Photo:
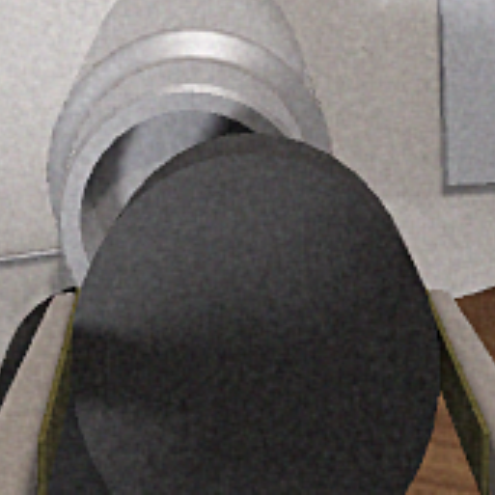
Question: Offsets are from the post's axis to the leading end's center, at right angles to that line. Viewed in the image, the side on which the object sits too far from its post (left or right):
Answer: Right

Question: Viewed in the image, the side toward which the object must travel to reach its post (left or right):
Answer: Left

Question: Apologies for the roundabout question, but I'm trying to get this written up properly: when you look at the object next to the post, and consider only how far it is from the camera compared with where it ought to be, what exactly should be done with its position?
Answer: Move it closer to the camera

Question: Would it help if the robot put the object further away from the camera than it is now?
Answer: No

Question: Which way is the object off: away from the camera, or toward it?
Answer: away

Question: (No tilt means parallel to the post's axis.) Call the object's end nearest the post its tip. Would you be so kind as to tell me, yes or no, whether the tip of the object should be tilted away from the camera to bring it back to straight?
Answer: No

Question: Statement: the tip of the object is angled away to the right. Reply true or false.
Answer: true

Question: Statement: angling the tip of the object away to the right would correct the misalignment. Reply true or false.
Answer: false

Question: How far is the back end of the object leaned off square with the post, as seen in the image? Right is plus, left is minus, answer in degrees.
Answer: -5°
